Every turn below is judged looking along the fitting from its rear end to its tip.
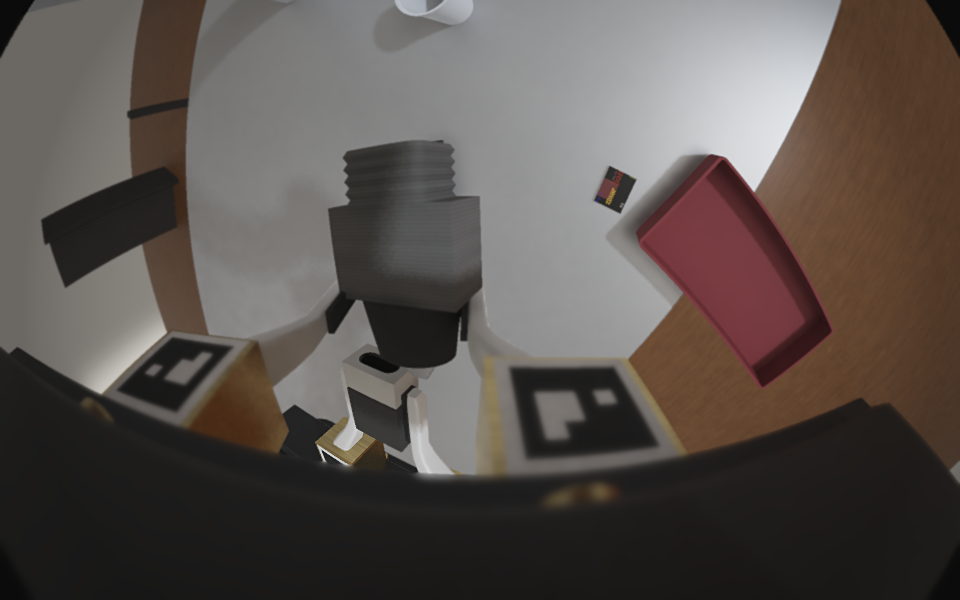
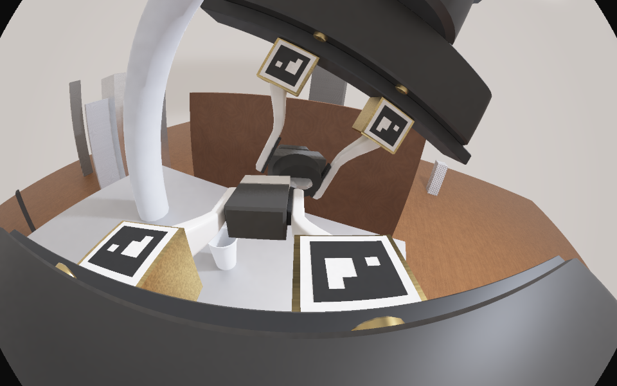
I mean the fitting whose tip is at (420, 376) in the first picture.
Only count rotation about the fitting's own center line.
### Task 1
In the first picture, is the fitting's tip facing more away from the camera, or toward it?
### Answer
away
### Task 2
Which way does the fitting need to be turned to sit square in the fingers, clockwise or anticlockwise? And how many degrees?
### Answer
anticlockwise, 22°
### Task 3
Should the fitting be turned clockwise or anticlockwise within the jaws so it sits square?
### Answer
anticlockwise
